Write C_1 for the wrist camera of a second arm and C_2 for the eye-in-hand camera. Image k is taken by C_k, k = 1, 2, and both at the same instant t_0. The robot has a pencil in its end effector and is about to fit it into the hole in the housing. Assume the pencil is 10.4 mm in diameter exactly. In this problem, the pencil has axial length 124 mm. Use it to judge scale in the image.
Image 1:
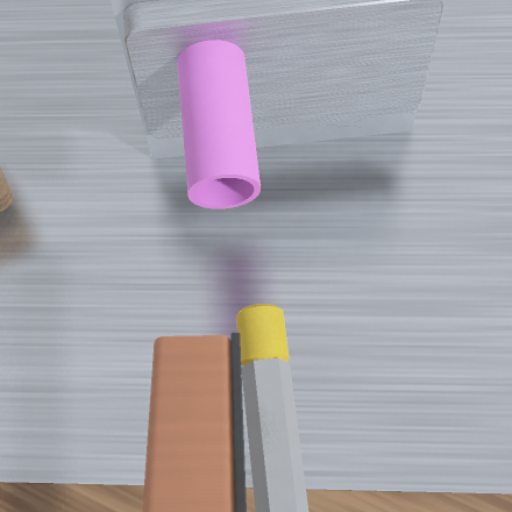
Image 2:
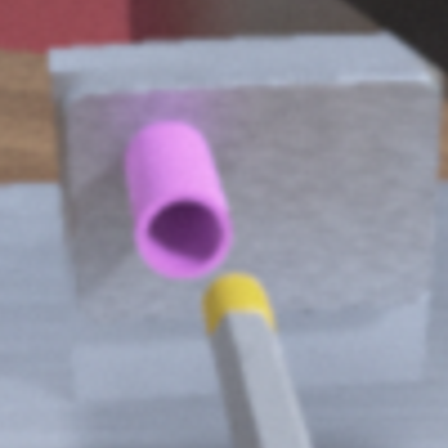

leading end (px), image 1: (259, 310)
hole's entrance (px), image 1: (224, 192)
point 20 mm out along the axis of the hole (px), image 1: (232, 270)
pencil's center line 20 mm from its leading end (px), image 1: (269, 401)
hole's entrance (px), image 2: (184, 235)
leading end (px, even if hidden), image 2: (232, 300)
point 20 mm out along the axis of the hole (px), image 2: (195, 283)
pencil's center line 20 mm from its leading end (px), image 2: (249, 361)
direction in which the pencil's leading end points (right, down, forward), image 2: [0.00, -0.56, 0.83]
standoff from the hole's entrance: 31.0 mm
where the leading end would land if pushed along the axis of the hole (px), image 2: (211, 224)
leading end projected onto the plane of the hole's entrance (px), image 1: (244, 186)
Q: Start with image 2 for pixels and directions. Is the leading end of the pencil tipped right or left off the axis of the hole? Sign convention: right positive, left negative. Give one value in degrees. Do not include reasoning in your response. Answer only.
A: 0
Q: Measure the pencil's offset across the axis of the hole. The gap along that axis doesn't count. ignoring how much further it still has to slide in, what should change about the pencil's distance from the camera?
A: make it farther
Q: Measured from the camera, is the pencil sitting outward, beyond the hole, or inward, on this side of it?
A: Inward
